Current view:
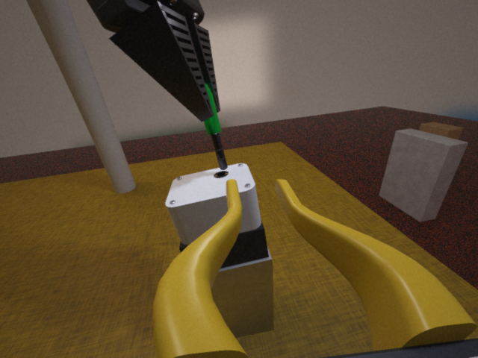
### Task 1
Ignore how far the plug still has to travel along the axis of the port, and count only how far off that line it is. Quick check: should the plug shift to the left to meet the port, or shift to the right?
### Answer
It should shift to the left.
